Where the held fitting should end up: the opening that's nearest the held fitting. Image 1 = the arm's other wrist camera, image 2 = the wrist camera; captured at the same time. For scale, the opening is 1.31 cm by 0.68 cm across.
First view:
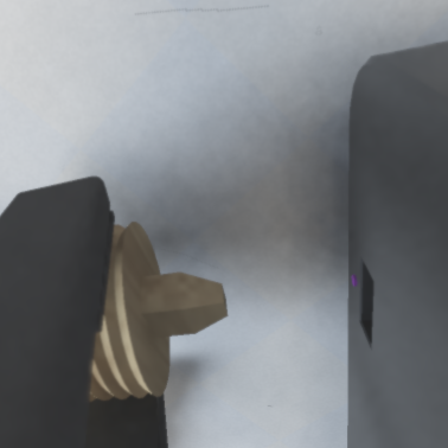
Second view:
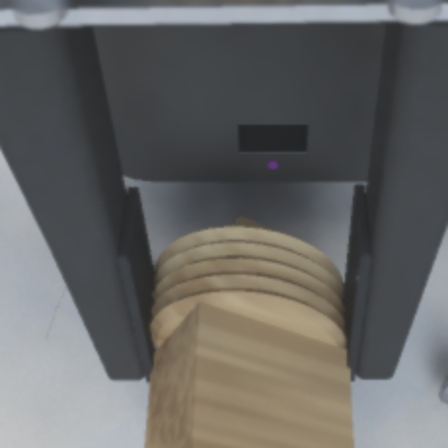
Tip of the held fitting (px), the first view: (225, 300)
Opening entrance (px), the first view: (366, 303)
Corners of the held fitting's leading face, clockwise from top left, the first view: (221, 283), (226, 298), (228, 316), (223, 302)
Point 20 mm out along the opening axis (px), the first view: (239, 315)
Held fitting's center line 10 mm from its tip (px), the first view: (166, 306)
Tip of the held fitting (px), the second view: (251, 227)
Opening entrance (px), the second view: (272, 139)
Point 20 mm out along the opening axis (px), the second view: (271, 219)
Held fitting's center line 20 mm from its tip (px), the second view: (250, 319)
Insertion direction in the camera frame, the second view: [0.02, -0.89, 0.46]
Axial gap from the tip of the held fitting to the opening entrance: 2.2 cm
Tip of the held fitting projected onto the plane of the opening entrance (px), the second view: (254, 138)
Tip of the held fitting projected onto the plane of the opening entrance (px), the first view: (367, 285)
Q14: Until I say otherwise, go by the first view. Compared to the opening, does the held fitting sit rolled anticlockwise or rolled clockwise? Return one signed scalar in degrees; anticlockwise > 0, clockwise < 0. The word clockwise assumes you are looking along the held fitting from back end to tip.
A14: -31
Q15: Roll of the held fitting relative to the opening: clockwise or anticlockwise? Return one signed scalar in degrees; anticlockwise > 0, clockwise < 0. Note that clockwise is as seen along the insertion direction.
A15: -31
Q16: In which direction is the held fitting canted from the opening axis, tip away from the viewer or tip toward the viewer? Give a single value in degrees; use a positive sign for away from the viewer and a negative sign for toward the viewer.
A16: -1
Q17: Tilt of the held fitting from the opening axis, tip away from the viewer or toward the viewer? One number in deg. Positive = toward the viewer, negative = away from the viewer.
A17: +1
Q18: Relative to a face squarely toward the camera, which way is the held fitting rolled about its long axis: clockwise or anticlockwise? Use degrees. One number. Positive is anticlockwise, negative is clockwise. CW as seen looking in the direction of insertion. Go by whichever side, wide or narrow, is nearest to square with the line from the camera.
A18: +22
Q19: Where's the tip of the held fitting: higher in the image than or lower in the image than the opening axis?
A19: Higher
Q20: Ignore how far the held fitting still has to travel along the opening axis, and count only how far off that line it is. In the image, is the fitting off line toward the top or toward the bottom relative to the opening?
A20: Toward the top
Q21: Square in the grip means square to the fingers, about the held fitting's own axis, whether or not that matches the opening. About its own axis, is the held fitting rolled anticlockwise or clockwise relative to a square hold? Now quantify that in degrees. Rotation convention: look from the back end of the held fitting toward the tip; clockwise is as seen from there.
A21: 31° clockwise
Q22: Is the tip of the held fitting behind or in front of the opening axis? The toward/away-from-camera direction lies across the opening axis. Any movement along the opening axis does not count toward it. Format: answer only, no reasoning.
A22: In front
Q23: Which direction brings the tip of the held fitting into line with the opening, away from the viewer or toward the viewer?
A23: Away
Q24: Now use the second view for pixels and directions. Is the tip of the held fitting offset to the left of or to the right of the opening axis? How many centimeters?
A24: 0.4 cm left
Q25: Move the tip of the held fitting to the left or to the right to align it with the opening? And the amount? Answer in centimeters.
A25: 0.4 cm right
